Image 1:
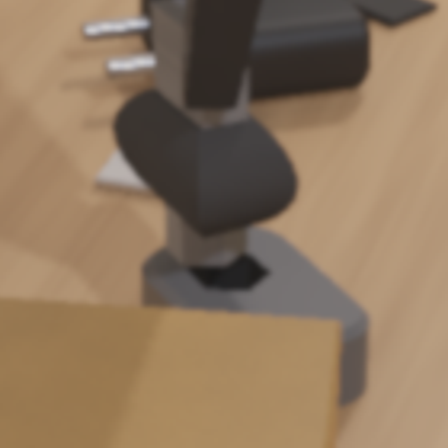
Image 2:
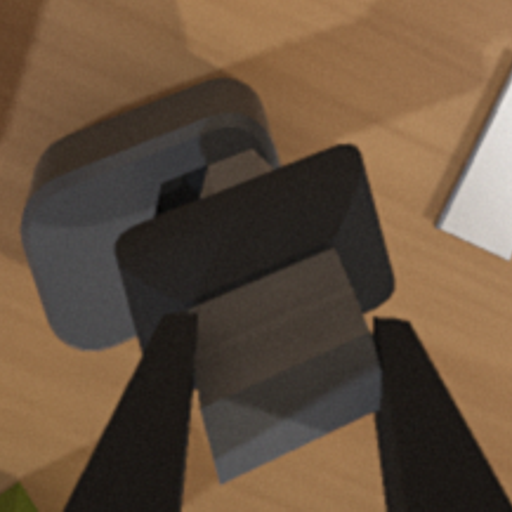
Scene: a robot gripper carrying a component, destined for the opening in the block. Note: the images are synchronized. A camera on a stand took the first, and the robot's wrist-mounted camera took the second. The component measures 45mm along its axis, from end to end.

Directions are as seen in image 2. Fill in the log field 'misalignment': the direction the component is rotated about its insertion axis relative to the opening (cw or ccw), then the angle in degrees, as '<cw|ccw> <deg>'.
cw 2.6

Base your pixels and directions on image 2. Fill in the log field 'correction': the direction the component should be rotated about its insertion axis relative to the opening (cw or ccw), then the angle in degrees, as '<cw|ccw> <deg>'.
ccw 2.6

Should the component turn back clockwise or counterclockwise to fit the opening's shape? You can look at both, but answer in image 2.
counterclockwise

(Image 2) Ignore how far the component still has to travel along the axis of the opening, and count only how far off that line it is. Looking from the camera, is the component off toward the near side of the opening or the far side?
Near side

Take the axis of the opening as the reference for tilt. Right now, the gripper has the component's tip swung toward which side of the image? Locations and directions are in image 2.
Left

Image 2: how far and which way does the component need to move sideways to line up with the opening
7.3 mm left

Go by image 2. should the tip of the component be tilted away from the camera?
no

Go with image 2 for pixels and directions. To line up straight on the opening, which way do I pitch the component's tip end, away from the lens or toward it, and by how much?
Toward the lens, 1.9°
